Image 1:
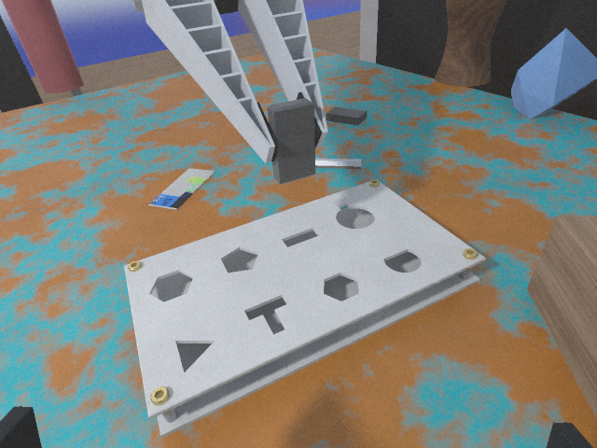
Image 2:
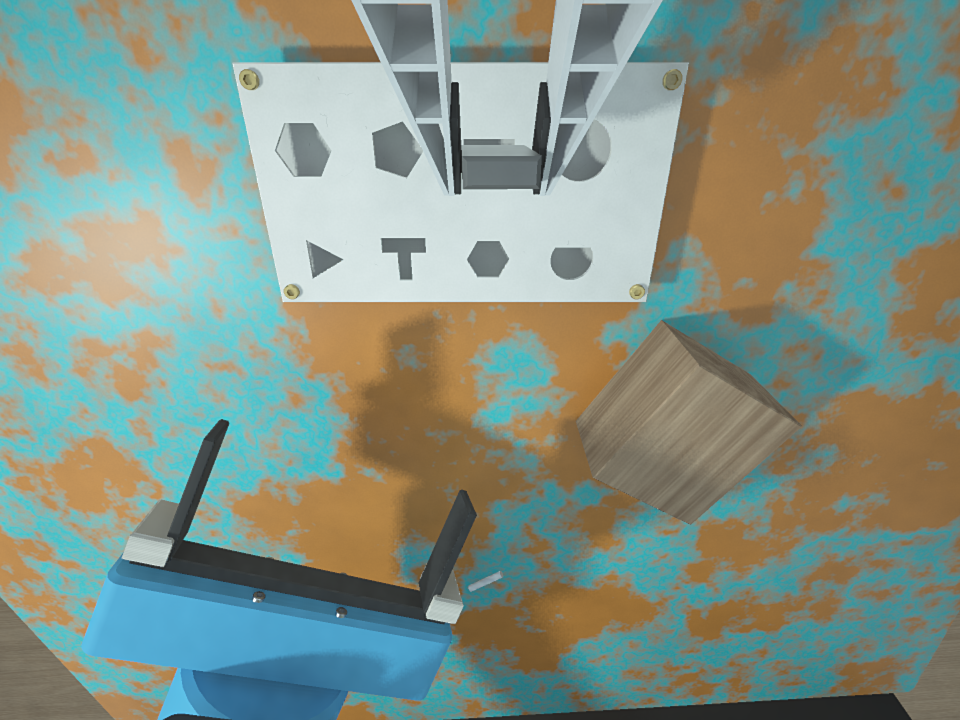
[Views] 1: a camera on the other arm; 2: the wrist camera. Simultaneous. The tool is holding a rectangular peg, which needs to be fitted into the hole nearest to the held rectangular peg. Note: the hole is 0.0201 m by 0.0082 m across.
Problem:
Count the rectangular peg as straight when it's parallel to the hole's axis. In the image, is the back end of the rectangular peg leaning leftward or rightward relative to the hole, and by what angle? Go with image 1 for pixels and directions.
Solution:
Rightward, 2°

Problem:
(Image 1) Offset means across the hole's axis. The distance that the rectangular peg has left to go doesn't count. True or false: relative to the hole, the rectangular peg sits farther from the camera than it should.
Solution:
True
